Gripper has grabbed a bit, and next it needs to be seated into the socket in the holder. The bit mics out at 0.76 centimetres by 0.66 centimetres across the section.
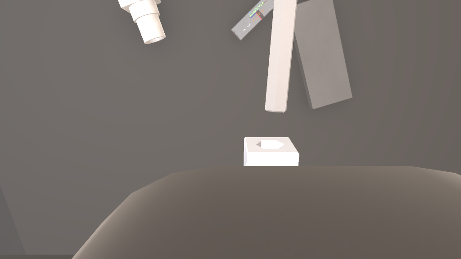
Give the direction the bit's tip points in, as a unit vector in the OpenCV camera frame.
[-0.06, 0.98, 0.17]

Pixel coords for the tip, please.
(275, 111)

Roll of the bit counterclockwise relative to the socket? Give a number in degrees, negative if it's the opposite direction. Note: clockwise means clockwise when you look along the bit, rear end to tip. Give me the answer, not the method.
12.6

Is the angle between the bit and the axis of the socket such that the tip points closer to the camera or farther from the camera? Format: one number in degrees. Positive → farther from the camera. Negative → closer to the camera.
-8.3

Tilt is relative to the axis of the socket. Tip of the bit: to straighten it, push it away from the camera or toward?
Away

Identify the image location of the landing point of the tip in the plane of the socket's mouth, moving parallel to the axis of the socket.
(274, 134)

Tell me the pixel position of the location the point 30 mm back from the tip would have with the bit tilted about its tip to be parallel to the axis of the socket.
(281, 12)

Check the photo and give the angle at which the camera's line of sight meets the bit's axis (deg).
84.6°

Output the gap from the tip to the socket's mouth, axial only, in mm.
8.1 mm

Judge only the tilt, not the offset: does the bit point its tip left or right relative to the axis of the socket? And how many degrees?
Left, 2.2°

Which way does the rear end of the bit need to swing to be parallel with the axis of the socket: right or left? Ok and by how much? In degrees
Left, 2.2°

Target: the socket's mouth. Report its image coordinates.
(269, 144)

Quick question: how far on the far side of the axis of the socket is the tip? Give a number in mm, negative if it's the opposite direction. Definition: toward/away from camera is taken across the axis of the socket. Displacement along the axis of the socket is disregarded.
9.5

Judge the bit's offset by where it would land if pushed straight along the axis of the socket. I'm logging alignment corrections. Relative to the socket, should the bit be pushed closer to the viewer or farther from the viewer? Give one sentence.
It should be pushed closer to the viewer.

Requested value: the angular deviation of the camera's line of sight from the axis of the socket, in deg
69.4°

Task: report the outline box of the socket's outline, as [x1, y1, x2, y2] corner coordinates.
[256, 140, 282, 148]

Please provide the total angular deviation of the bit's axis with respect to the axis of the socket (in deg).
8.6°
